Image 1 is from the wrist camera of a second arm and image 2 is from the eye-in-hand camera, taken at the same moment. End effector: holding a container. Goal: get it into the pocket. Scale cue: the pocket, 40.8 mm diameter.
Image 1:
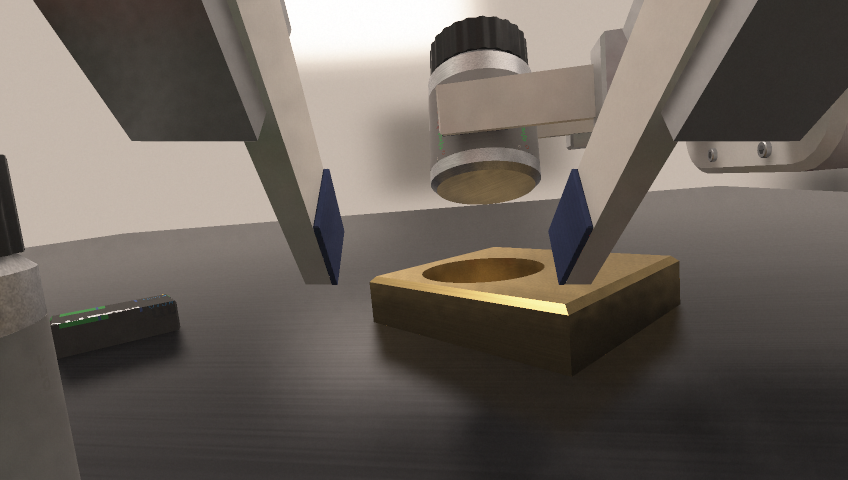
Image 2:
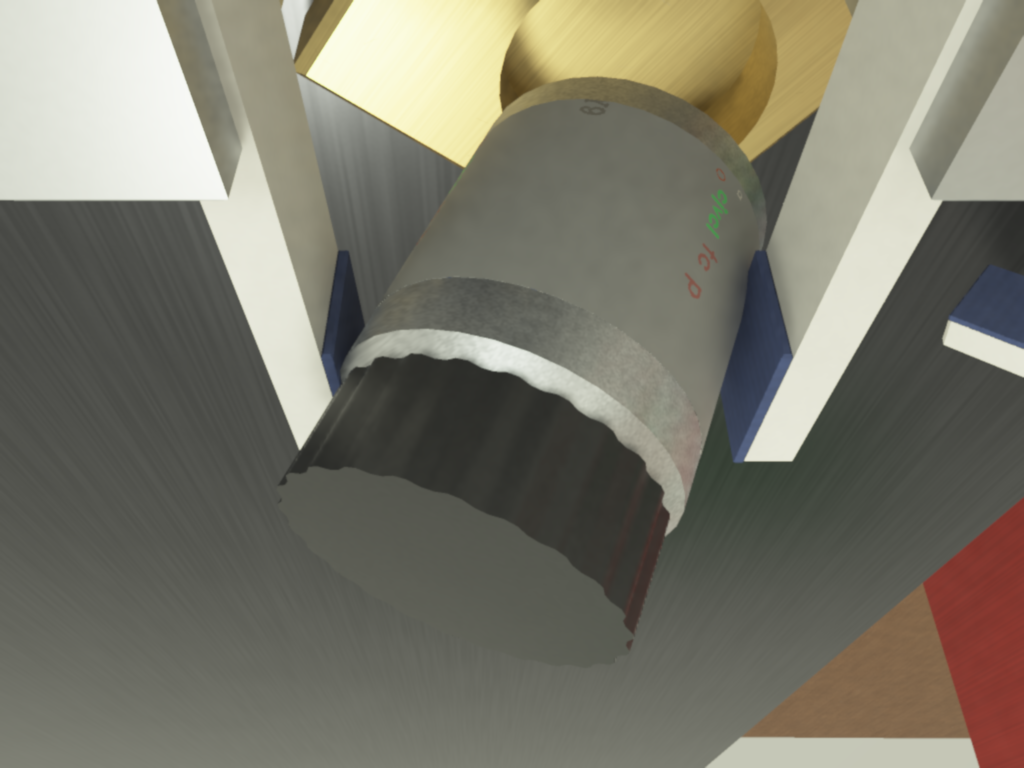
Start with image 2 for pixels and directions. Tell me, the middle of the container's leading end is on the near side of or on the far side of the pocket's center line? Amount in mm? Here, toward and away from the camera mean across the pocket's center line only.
near side, 3.8 mm
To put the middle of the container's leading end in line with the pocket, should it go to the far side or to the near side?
far side
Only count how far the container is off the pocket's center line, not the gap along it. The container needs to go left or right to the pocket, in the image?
Right
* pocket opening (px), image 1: (482, 268)
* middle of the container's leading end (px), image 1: (485, 188)
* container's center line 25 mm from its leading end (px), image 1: (481, 122)
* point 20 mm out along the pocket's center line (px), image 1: (477, 209)
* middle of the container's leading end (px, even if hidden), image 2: (620, 198)
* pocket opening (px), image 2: (635, 90)
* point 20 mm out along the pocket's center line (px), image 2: (649, 181)
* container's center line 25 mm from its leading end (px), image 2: (554, 343)
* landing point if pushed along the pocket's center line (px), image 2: (605, 73)
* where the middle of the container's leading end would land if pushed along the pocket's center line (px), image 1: (491, 265)
